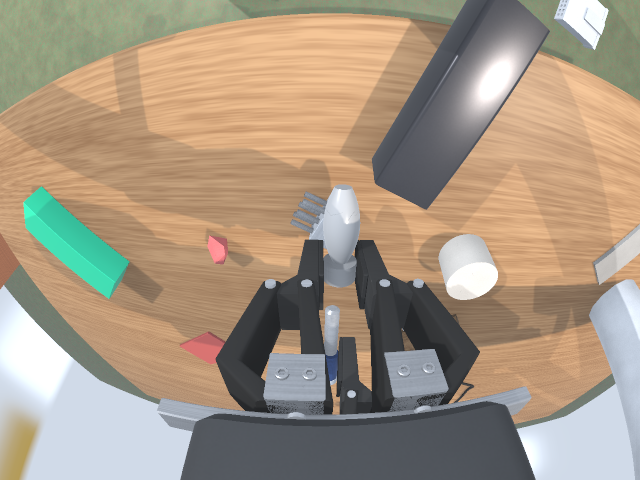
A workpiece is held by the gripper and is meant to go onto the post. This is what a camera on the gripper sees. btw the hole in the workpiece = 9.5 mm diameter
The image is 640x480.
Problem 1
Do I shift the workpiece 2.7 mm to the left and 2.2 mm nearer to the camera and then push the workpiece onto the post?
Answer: Yes. It's already straight, so go ahead.

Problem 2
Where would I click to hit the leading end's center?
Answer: (338, 277)

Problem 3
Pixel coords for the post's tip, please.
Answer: (332, 308)

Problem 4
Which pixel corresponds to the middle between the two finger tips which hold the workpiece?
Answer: (338, 256)

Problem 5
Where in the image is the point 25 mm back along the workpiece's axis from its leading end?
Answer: (341, 237)

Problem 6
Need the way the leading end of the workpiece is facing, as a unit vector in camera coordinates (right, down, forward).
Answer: [-0.01, 0.88, 0.48]

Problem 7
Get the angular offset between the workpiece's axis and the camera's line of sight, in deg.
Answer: 54

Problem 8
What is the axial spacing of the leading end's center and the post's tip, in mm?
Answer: 20.8

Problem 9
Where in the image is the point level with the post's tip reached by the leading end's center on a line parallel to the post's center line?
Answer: (337, 305)

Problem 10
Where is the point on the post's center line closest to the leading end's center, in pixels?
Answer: (333, 279)

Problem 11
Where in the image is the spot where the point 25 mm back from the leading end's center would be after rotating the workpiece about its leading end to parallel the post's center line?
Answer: (341, 237)
